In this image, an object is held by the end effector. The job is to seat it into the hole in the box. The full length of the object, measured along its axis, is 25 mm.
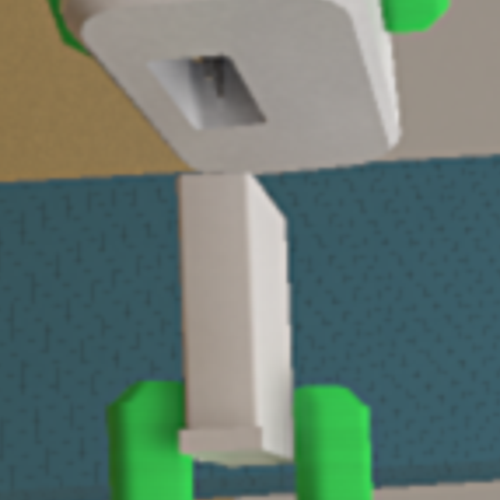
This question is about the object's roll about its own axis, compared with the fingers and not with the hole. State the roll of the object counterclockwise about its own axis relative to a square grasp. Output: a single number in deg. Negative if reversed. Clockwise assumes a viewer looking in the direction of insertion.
30
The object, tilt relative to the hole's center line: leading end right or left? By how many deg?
3 deg right
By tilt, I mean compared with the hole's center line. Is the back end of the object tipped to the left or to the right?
left
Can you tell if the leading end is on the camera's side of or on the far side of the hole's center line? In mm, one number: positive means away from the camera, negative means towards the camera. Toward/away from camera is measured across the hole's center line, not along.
5.4
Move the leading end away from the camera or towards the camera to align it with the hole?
Towards
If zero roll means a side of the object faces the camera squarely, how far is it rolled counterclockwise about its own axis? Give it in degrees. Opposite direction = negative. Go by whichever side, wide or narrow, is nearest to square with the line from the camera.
13
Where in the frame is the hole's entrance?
[211, 95]
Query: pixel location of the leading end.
[234, 197]
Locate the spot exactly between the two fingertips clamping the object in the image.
[242, 387]
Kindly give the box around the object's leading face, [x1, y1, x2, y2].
[174, 169, 286, 221]
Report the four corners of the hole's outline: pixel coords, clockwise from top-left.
[144, 61], [229, 54], [268, 123], [195, 130]
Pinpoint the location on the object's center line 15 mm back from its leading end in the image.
[240, 352]
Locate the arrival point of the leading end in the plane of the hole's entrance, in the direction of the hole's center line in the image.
[226, 117]
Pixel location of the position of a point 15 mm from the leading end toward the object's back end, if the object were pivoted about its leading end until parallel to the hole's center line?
[249, 352]
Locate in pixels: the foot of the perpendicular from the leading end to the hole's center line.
[219, 179]
